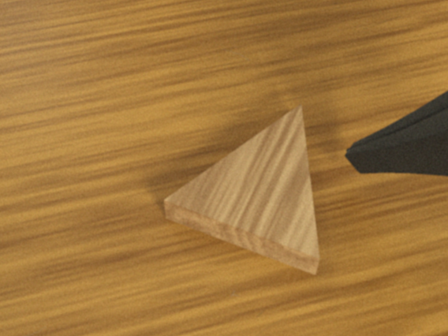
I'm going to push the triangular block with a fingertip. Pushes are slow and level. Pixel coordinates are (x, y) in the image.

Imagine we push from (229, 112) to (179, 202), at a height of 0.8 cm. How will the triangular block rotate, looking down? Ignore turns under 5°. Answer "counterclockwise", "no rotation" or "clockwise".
counterclockwise
